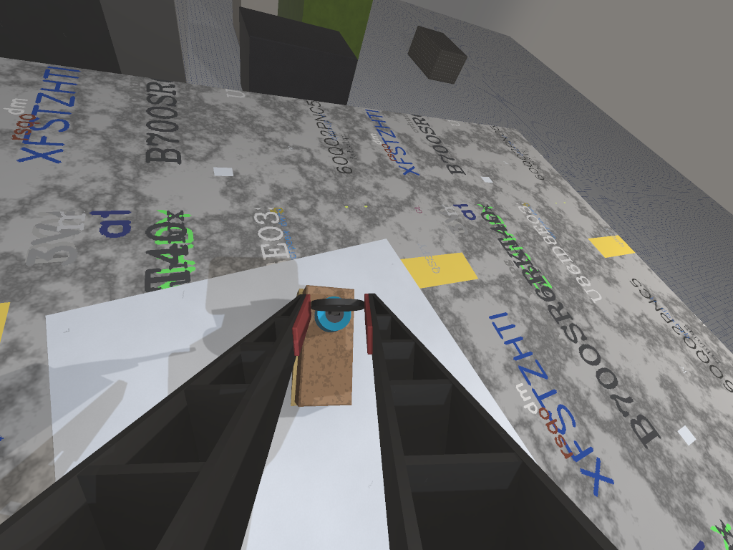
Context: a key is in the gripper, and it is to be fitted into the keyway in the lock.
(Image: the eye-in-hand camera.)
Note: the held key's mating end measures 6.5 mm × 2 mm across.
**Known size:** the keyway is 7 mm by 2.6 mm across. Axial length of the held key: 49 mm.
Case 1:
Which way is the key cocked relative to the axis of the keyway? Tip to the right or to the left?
Right
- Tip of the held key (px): (332,313)
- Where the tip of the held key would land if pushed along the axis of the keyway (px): (329,315)
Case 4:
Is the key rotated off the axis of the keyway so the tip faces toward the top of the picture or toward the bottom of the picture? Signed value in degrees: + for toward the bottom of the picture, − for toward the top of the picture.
-2
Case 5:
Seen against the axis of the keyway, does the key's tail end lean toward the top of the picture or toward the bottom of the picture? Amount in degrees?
2 deg down
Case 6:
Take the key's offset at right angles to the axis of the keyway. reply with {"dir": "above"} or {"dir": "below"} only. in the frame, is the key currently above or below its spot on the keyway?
{"dir": "below"}
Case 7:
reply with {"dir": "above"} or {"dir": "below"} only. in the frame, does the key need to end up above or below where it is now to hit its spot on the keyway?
{"dir": "above"}
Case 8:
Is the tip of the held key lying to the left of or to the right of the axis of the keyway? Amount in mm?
3.6 mm left
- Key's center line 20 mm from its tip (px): (335,309)
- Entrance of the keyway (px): (334,313)
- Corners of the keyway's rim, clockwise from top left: (329,311), (339,311), (339,315), (329,315)
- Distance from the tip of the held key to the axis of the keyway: 3.9 mm
